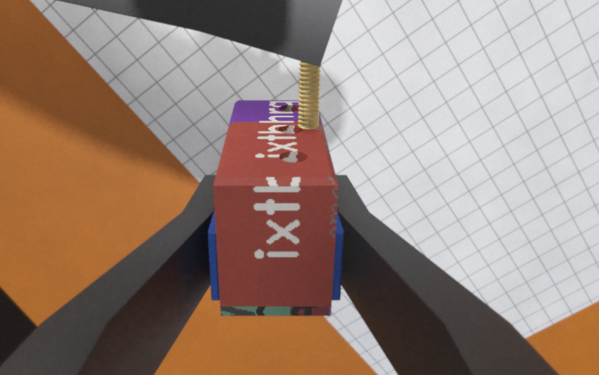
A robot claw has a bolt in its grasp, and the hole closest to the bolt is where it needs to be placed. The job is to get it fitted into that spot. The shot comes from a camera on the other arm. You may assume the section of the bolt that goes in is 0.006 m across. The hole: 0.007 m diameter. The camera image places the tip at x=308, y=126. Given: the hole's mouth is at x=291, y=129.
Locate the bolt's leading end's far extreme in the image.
x=308, y=123
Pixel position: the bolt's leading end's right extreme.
x=318, y=126
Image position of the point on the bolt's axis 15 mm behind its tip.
x=309, y=73
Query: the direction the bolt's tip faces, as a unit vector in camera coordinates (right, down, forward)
[0.00, 0.91, 0.42]
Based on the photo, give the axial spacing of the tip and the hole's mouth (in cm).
0.1 cm
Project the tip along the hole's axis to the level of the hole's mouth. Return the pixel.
x=308, y=129
